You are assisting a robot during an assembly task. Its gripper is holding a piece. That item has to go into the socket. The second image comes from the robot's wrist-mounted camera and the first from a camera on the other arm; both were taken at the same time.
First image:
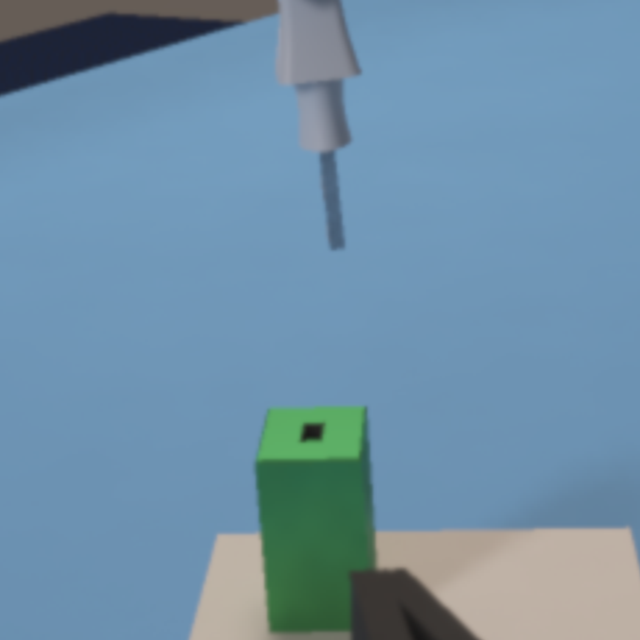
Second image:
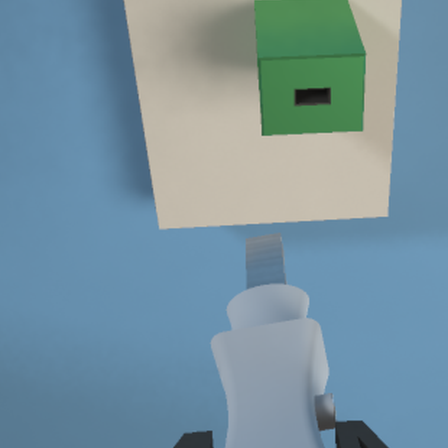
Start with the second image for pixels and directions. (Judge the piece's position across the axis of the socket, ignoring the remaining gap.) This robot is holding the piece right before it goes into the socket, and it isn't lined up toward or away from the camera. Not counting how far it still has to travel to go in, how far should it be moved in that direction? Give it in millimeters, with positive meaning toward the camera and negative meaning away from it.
+5 mm

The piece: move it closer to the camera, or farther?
Closer

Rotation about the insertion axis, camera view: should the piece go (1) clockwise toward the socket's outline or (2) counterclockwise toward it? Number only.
1

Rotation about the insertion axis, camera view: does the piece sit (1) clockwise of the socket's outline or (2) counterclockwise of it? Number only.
2

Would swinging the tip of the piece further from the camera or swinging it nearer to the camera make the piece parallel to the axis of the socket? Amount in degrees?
2° nearer

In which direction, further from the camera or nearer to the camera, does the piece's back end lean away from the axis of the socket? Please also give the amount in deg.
2° nearer

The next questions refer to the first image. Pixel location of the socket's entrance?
[312, 431]

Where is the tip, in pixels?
[336, 244]

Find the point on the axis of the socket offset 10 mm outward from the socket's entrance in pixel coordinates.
[307, 367]

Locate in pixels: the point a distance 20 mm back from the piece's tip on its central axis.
[320, 98]

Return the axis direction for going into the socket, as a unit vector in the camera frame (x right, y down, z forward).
[0.08, 0.97, 0.25]

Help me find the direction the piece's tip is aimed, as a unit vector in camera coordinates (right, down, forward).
[0.12, 0.96, 0.24]

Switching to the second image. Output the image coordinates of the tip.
[264, 240]

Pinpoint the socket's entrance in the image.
[312, 96]

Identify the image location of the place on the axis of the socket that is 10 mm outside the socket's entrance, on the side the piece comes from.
[317, 125]

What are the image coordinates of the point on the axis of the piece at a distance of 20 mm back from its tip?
[269, 336]

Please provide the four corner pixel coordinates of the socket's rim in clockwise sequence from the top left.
[295, 90], [329, 89], [329, 103], [296, 104]

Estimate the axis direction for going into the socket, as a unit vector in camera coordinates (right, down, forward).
[-0.09, -0.58, 0.81]

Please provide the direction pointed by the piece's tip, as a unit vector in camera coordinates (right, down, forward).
[-0.09, -0.55, 0.83]

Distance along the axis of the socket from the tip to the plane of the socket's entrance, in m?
0.032 m

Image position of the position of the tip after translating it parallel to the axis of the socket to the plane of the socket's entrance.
[258, 130]

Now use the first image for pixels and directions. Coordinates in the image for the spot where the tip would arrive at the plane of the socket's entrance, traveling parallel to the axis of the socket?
[351, 461]
